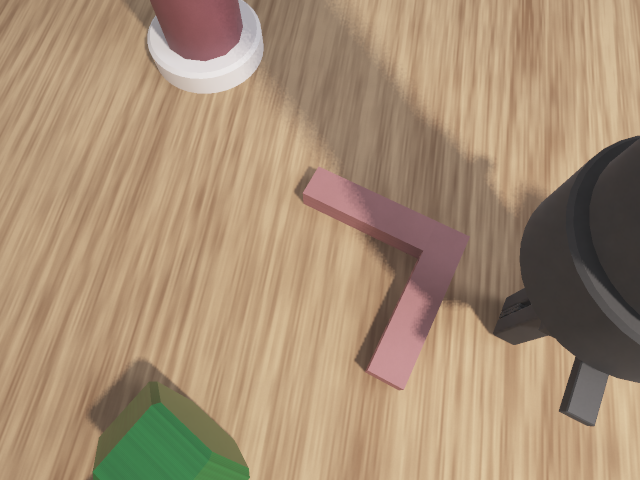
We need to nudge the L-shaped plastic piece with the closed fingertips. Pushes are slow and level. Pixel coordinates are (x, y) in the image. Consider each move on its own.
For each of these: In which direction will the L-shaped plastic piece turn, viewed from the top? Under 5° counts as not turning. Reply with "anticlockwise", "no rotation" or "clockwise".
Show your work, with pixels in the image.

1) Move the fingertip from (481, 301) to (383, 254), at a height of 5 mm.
Center of mass: (394, 259)
Looking along the push, its line passes 1 mm right of the center of mass.
That leaves almost no lever to turn it.
Answer: no rotation

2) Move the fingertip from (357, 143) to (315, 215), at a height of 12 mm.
Center of mass: (394, 259)
Looking along the push, its line passes 61 mm right of the center of mass.
Pushing on the right turns it counterclockwise.
Answer: anticlockwise

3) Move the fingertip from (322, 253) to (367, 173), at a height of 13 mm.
Center of mass: (394, 259)
Looking along the push, its line passes 44 mm left of the center of mass.
Pushing on the left turns it clockwise.
Answer: clockwise
